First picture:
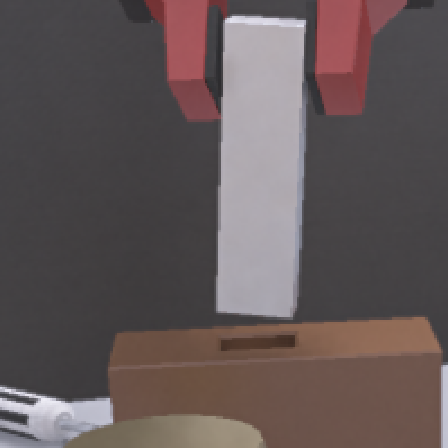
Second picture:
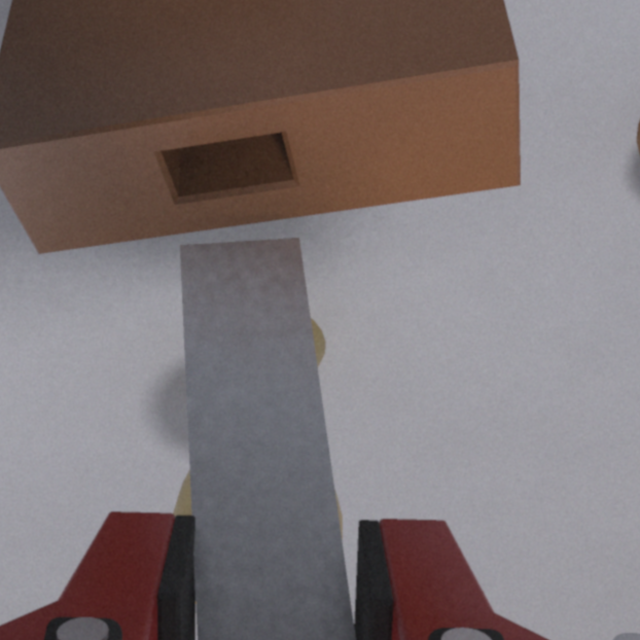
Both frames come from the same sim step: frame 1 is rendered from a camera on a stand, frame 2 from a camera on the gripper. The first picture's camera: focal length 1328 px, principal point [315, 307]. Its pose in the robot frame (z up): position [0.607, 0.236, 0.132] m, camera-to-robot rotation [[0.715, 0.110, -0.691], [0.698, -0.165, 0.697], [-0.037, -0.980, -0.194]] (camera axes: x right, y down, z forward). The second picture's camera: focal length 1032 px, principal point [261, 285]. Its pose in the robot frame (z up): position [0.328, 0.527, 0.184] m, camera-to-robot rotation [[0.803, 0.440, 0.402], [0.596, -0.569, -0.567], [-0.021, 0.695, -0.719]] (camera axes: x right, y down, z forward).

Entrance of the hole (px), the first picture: [258, 340]
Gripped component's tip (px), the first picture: [257, 309]
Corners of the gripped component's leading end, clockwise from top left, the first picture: [224, 299], [297, 306], [291, 319], [216, 312]
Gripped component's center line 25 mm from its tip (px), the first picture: [261, 204]
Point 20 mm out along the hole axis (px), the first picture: [254, 260]
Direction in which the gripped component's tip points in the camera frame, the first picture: [-0.05, 0.94, 0.33]
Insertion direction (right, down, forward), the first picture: [0.03, 0.95, 0.32]
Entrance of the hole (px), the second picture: [228, 169]
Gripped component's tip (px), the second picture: [240, 260]
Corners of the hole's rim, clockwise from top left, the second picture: [160, 154], [281, 135], [294, 183], [178, 200]
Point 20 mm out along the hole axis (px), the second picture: [226, 273]
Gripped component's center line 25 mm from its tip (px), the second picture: [253, 404]
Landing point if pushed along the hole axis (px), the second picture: [240, 207]
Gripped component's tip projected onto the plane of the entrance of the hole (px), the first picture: [259, 352]
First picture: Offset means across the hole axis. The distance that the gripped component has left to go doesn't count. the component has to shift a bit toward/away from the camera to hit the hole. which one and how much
away, 8.3 mm
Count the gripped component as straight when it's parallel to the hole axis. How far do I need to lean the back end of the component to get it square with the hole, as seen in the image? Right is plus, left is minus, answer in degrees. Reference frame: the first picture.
-4°
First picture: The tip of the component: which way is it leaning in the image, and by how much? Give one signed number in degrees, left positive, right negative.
4°
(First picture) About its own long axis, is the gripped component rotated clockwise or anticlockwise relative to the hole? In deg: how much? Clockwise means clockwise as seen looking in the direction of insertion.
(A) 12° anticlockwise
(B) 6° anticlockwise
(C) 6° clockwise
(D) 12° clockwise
D
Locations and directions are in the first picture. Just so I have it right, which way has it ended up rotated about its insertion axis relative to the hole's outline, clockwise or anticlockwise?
Clockwise
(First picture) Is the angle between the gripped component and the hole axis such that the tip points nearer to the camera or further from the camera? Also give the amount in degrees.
1° further
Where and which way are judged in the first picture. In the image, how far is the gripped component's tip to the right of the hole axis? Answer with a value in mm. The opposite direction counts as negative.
0.2
